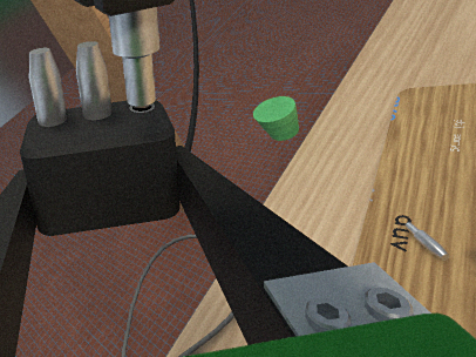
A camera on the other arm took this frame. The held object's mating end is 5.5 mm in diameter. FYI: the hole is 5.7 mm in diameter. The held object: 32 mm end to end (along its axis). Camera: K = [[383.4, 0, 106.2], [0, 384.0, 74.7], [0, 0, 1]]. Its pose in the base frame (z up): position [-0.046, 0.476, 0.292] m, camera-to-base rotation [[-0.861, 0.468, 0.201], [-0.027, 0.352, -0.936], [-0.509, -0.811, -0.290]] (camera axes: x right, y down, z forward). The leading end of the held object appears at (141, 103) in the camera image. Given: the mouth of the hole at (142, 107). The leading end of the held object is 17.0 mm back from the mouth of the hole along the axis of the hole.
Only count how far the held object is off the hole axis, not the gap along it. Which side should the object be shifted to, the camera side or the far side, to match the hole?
The far side, 34.4 mm.

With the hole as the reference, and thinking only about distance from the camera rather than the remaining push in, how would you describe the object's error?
Closer to the camera than the target

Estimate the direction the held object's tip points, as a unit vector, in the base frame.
[0.40, 0.00, -0.92]

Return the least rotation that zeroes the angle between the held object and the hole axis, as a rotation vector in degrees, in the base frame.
[0, 0, 0]
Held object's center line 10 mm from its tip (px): (136, 54)
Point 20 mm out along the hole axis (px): (135, 41)
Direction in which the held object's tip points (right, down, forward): [0.12, 0.93, 0.34]
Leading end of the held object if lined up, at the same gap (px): (136, 51)
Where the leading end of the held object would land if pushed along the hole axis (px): (149, 177)
